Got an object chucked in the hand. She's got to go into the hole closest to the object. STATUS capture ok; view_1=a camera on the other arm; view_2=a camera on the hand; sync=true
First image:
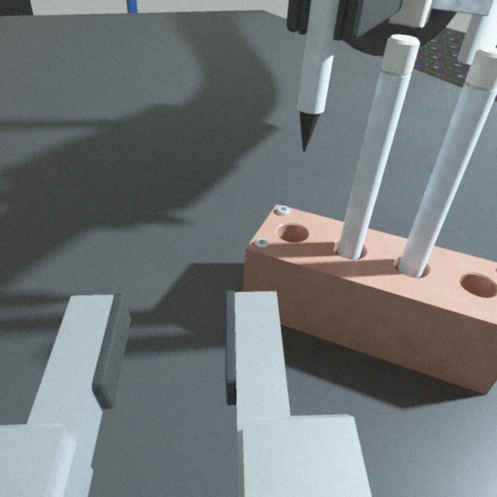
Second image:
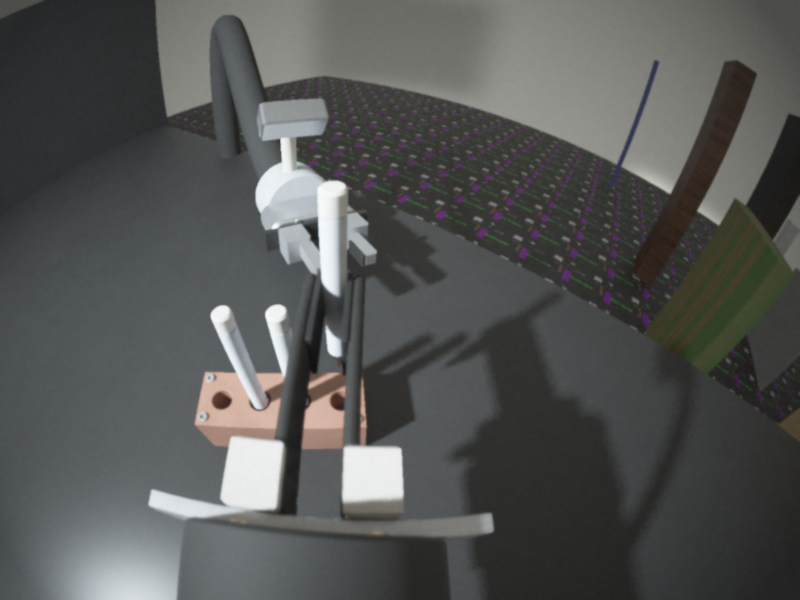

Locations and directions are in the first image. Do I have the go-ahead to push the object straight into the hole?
Yes. It's lined up and straight, so slide it straight in.
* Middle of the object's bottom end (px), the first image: [304, 151]
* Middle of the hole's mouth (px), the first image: [292, 232]
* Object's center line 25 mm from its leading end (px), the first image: [313, 89]
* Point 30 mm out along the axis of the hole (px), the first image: [300, 175]
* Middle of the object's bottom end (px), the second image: [339, 366]
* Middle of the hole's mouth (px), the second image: [341, 400]
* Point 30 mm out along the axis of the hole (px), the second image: [339, 377]
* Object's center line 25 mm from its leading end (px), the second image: [337, 339]
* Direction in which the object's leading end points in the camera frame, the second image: [-0.10, 0.69, 0.71]
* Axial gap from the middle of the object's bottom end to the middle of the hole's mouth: 0.0413 m
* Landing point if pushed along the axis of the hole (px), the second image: [341, 400]
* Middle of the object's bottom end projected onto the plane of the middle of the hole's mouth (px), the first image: [291, 232]

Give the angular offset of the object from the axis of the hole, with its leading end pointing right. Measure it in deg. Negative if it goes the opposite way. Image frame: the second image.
+0.1
